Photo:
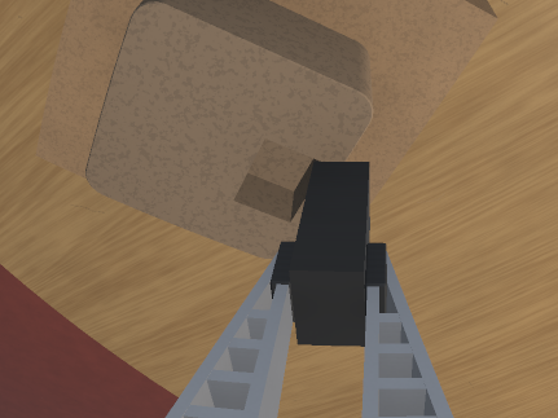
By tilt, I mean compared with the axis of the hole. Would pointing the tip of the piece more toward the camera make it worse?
No
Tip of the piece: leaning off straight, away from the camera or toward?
Away
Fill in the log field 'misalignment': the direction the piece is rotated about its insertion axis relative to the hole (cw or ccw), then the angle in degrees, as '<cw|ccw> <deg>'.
ccw 28.6
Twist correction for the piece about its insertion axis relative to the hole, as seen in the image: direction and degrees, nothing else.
clockwise 28.6°
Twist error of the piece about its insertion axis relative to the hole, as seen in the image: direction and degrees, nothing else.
counterclockwise 28.6°
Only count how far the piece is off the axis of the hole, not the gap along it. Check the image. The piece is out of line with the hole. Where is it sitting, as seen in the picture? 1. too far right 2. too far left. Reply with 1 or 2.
1
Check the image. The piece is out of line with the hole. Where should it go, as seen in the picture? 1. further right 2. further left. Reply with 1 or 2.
2
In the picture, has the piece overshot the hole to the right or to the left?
It has overshot to the right.
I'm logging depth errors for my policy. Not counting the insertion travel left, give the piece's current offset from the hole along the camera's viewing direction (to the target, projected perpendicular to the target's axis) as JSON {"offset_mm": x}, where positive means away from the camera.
{"offset_mm": 1}
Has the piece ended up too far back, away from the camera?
Yes
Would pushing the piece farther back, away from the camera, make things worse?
Yes
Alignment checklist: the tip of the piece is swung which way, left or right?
right
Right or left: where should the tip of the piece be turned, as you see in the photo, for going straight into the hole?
left
